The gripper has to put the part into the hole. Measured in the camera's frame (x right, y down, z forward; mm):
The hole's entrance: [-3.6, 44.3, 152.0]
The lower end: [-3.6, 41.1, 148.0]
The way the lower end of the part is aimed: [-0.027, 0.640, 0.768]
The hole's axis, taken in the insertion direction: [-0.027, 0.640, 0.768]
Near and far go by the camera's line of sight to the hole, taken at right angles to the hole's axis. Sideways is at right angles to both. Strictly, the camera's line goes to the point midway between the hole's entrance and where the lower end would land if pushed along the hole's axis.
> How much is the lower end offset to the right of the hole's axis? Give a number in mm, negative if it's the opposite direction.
0
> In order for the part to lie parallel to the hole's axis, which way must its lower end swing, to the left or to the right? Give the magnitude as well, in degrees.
0.0°
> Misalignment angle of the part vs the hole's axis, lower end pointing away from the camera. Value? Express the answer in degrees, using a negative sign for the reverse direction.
0.0
